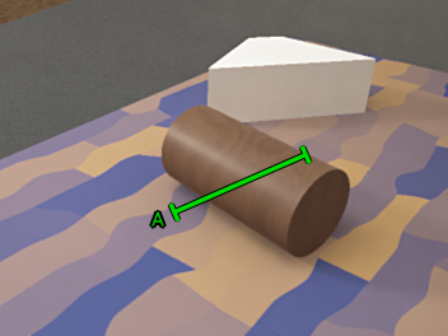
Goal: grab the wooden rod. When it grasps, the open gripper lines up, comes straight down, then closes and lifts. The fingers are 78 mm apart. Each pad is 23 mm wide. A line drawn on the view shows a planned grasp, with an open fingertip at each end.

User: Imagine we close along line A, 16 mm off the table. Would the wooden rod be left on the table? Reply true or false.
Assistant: false
